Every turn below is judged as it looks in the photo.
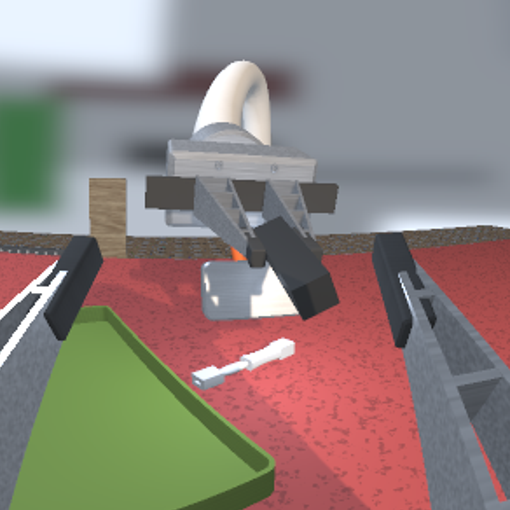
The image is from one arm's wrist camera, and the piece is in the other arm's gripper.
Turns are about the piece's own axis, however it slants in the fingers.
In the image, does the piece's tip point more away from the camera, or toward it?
toward
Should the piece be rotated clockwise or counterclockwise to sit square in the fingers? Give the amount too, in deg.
clockwise, 27.3°
